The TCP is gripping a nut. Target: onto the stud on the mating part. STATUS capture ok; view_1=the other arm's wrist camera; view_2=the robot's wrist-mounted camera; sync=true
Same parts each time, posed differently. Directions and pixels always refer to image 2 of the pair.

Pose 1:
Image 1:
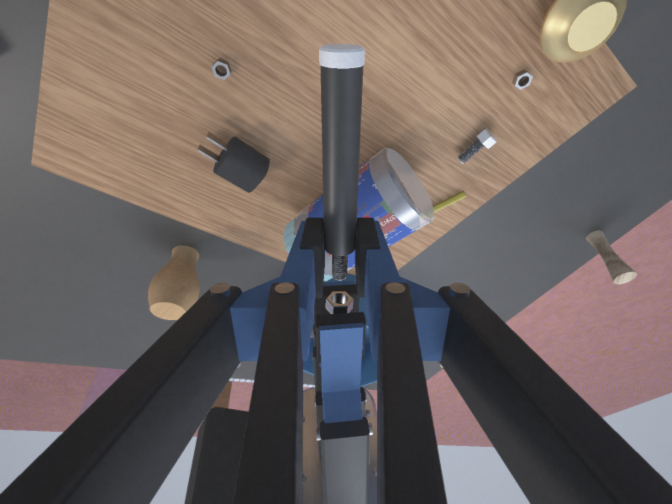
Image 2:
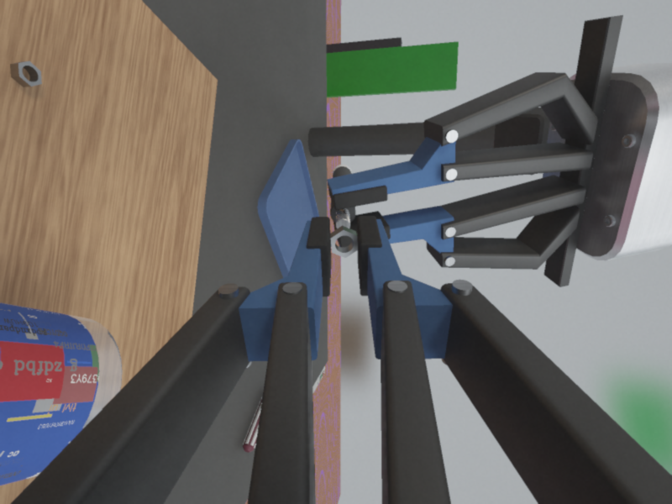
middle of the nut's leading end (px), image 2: (343, 239)
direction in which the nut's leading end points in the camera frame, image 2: [-0.08, -0.40, 0.91]
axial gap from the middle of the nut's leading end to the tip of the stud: 12.0 mm

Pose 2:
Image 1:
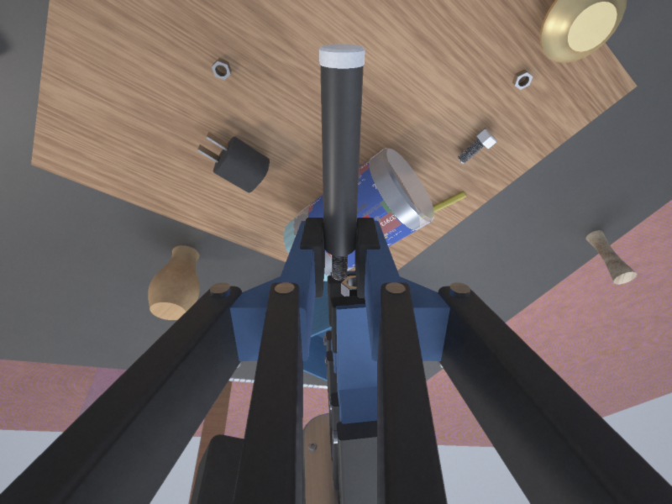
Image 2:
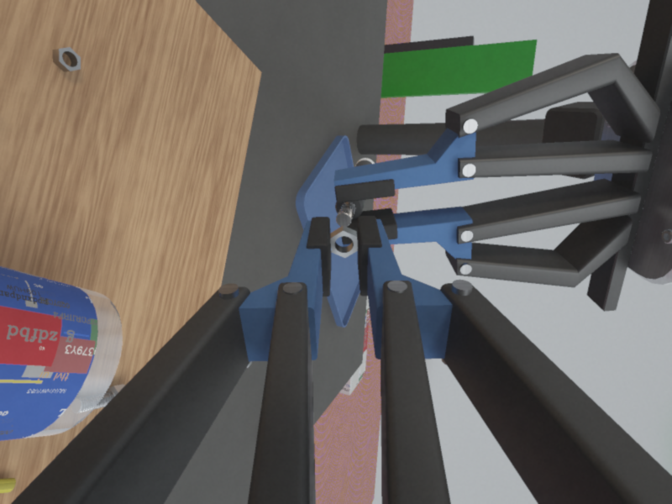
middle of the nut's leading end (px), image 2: (344, 238)
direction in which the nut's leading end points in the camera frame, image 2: [0.00, -0.46, 0.89]
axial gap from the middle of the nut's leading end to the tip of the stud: 3.2 mm

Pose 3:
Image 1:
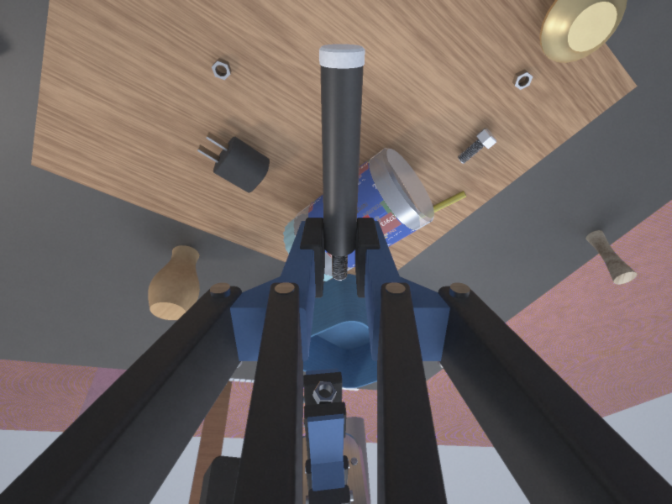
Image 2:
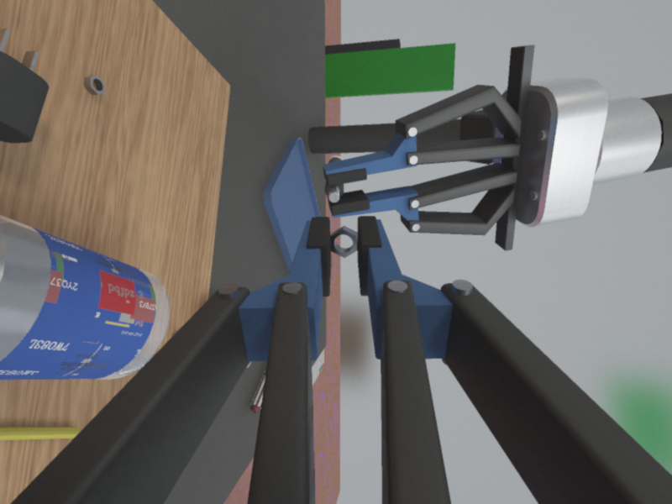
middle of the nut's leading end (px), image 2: (345, 239)
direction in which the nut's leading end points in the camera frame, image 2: [0.13, -0.32, 0.94]
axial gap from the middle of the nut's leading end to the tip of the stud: 66.7 mm

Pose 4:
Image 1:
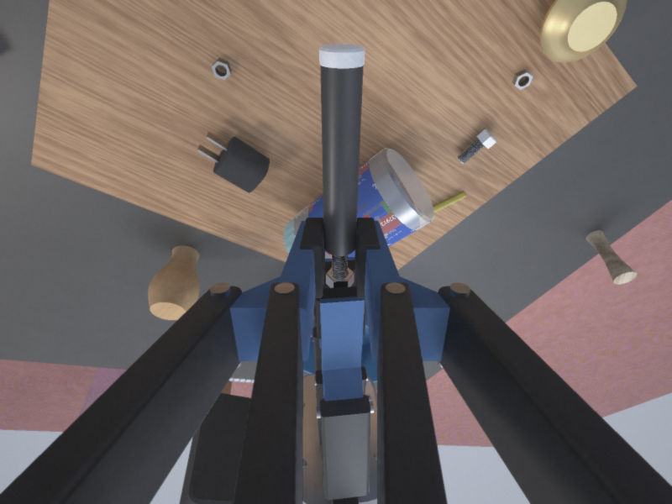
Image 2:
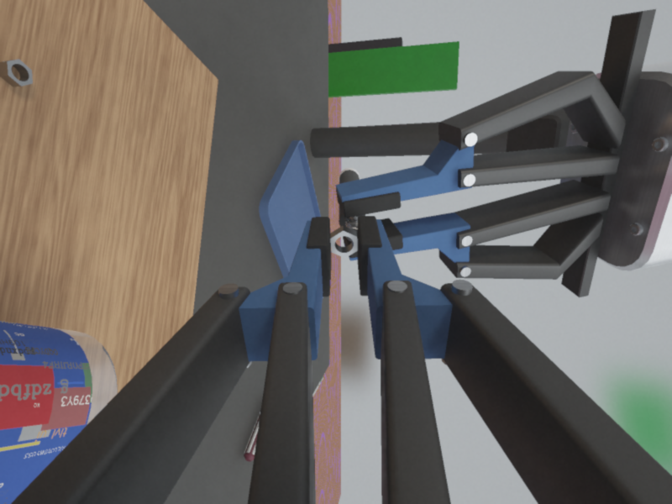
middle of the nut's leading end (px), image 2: (343, 238)
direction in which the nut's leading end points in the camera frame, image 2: [-0.01, -0.46, 0.89]
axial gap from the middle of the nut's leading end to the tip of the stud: 1.8 mm

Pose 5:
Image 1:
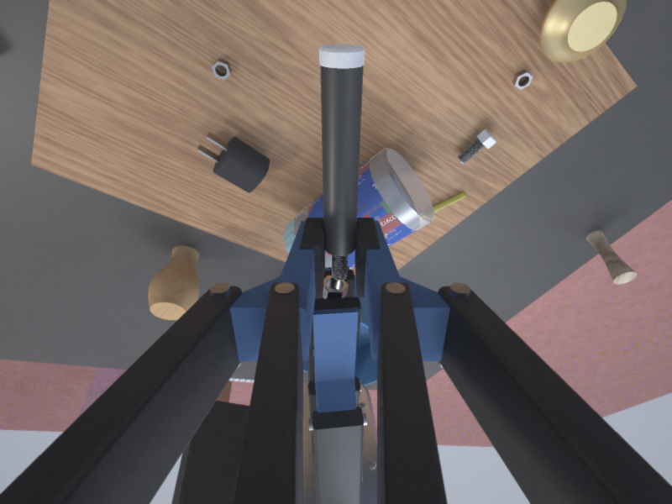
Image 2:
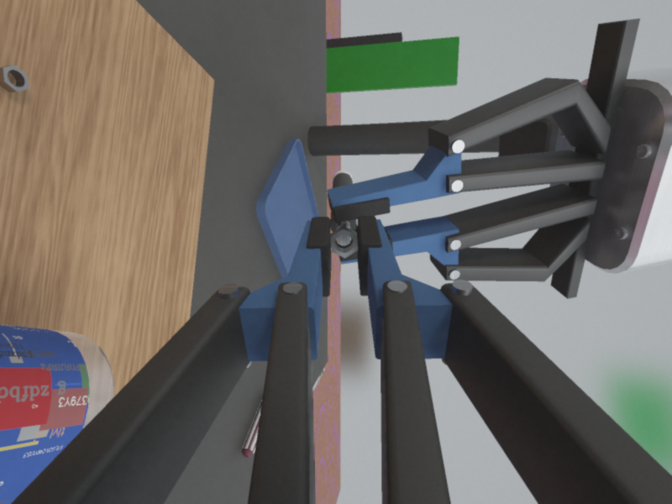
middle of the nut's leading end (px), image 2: (344, 239)
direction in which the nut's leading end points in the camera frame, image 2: [0.00, -0.32, 0.95]
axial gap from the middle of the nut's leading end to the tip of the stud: 3.8 mm
